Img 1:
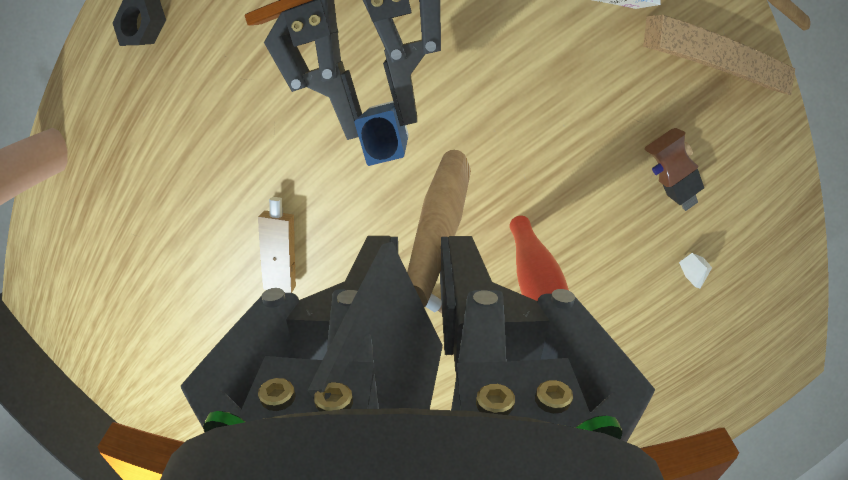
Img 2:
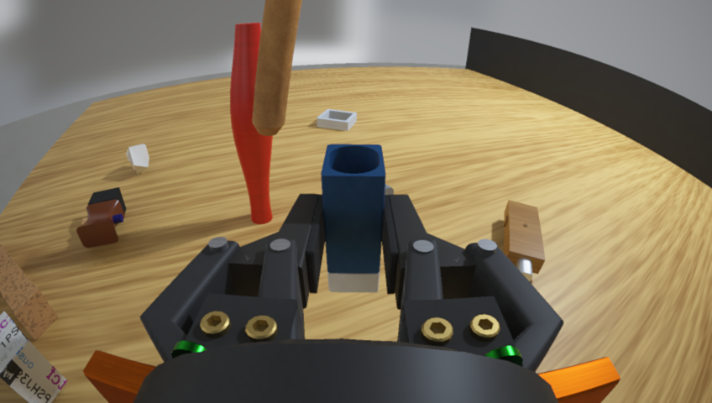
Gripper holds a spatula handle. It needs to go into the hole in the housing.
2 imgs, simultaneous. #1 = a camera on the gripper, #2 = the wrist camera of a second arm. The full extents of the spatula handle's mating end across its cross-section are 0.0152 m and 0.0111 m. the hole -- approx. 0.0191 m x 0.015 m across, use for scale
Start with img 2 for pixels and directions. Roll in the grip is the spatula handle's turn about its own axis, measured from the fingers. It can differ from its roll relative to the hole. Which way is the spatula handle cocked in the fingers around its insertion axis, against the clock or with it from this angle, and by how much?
Against the clock, 22°

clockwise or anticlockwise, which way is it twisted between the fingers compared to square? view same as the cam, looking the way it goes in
anticlockwise

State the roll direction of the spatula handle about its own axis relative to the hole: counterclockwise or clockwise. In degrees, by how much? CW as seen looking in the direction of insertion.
Counterclockwise, 8 degrees

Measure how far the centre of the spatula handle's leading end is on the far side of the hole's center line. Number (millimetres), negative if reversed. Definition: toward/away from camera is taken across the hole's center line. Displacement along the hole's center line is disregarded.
22.9

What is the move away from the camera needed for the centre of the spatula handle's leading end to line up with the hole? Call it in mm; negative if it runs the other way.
-22.9

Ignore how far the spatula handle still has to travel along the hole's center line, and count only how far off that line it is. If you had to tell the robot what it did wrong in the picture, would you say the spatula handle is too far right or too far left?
I'd say it's too far left.

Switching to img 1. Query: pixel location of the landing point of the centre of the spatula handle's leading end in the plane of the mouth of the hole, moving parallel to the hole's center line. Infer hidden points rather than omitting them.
(456, 162)

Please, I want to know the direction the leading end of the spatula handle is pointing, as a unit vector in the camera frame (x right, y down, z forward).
[0.17, -0.48, 0.86]

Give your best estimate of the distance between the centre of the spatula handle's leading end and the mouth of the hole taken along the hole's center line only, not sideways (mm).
2.1 mm

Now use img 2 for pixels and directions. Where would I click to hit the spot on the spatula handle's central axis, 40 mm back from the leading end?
(281, 15)

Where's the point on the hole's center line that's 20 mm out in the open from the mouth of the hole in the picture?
(354, 91)

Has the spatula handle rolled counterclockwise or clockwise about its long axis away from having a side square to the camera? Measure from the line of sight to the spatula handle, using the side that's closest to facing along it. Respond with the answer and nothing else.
Clockwise

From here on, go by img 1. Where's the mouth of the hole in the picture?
(379, 138)

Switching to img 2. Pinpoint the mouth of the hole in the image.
(353, 158)

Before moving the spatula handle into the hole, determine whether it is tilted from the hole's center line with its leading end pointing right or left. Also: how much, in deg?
Left, 10 degrees

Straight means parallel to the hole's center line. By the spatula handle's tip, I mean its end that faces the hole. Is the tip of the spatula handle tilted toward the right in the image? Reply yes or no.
no

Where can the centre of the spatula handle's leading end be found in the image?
(268, 131)

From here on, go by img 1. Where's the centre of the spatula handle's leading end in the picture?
(457, 163)

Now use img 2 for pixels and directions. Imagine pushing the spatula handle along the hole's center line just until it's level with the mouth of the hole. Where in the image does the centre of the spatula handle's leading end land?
(268, 136)

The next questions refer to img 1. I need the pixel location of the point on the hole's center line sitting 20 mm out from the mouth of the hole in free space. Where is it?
(373, 149)
